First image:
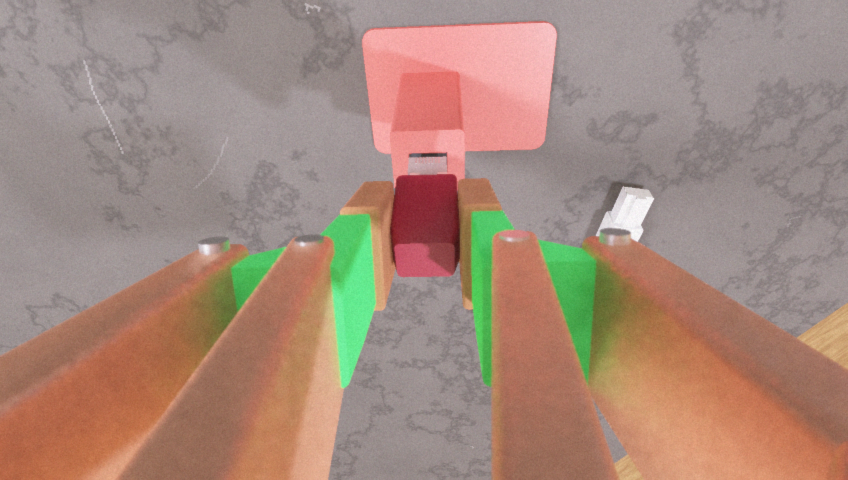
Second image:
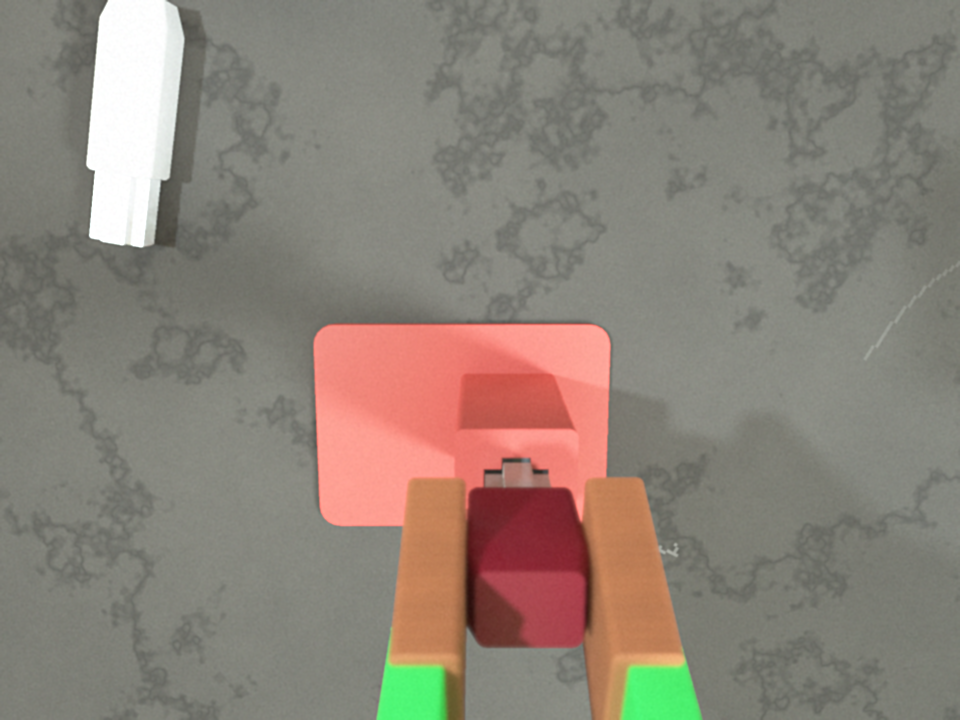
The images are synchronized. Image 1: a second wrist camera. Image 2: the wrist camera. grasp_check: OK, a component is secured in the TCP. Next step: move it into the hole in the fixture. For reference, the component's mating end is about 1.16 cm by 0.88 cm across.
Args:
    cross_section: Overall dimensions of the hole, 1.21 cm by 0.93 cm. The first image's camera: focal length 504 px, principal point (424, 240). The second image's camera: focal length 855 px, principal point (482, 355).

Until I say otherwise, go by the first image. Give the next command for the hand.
It's lined up and straight, so push it straight in.
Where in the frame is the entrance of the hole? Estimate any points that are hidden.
(428, 162)
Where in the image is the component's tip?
(428, 166)
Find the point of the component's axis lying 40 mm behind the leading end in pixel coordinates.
(425, 248)
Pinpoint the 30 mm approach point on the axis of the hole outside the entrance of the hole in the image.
(426, 219)
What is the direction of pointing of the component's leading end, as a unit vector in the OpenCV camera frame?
[0.02, -0.63, 0.78]
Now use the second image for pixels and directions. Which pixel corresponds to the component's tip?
(516, 491)
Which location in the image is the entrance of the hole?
(516, 487)
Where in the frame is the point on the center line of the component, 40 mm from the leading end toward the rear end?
(527, 593)
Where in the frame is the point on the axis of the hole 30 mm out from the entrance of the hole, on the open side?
(524, 556)
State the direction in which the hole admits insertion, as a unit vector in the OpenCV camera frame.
[0.00, -0.20, 0.98]
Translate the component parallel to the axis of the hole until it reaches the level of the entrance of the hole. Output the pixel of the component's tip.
(516, 487)
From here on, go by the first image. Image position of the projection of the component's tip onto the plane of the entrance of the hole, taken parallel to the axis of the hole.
(428, 162)
